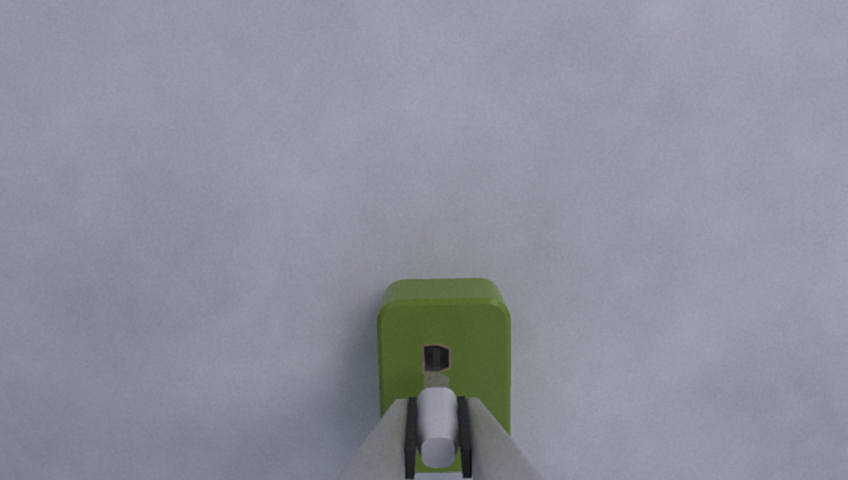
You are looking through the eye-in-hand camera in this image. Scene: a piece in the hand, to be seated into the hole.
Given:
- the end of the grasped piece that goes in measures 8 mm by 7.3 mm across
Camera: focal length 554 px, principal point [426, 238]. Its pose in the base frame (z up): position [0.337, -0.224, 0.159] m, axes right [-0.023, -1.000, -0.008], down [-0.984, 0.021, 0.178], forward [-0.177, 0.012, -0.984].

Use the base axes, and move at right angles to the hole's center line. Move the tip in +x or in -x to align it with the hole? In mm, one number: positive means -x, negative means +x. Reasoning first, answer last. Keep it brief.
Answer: Move right ≈ 0.2 mm, along [0.00, -1.00, 0.00]
Move away from the camera ≈ -4.3 mm, along [-1.00, 0.00, 0.00]
x: 0.2 × 0.0 + -4.3 × -1.0 = 4.3 mm
So: -4.3
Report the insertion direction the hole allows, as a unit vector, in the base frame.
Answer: [0.00, 0.00, -1.00]
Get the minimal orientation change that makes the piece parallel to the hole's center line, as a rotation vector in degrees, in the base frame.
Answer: [0, 0, 0]
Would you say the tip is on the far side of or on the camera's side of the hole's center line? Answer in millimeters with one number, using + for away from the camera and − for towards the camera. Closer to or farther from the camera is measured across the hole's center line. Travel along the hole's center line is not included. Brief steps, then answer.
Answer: Tip at [436, 385], hole at [436, 358]
Gap along the axis ≈ 10.3 mm
Pushed straight in, it lands at [436, 371]
Its miss has a component of 12.7 px away from the camera
Scale that way ≈ 2.98 px/mm
Offset = 12.7 / 2.98 = 4.3 mm
So: 4.3
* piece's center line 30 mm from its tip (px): [437, 438]
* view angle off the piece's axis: 25°
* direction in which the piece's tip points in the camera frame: [0.01, -0.18, 0.98]
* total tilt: 0°
